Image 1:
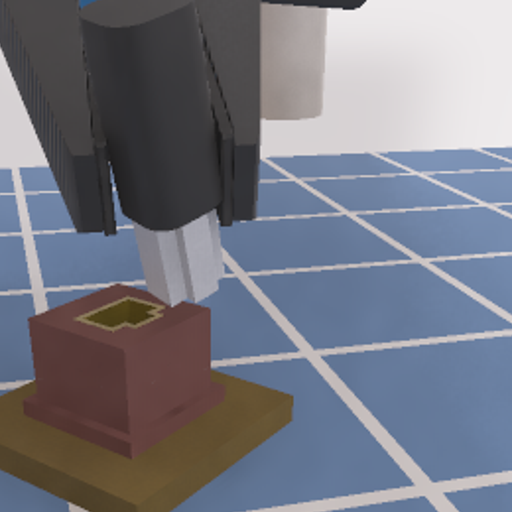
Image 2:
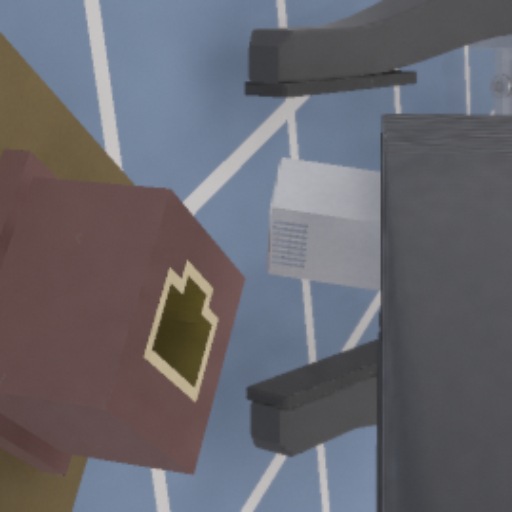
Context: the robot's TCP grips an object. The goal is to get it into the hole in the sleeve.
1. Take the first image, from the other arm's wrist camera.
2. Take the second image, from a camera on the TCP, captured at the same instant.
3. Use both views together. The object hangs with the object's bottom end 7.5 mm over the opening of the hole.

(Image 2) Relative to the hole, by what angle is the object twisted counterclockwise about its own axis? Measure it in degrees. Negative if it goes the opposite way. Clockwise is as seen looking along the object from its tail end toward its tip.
-15
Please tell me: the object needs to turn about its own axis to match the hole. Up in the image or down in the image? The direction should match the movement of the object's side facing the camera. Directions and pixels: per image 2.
Down
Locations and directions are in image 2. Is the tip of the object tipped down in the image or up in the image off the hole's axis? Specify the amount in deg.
Up, 2°
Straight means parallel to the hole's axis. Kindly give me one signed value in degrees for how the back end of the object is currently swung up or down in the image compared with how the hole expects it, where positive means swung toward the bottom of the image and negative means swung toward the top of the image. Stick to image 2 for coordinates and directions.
+2°
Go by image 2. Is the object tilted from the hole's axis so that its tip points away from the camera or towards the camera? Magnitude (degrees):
Towards, 17°
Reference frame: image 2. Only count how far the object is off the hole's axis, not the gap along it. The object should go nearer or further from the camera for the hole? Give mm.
Nearer, 2.4 mm.
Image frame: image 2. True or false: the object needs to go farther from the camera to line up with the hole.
False
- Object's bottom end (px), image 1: (186, 284)
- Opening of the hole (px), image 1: (120, 313)
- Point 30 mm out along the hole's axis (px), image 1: (109, 137)
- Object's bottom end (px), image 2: (273, 216)
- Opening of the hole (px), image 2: (182, 336)
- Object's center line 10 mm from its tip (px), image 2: (367, 230)
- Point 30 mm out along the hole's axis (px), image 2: (464, 372)
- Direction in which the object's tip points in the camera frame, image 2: [-0.99, -0.15, 0.05]
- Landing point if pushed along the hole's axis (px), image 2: (208, 210)
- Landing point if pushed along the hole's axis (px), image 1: (187, 326)
